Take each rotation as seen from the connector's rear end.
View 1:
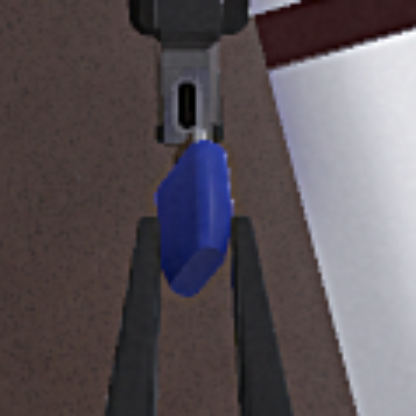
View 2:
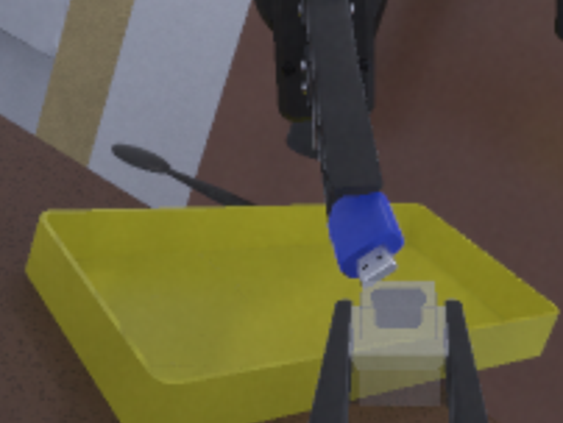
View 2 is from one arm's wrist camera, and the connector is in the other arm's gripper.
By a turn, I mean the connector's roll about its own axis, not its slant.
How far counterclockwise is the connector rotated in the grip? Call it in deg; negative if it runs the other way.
-32
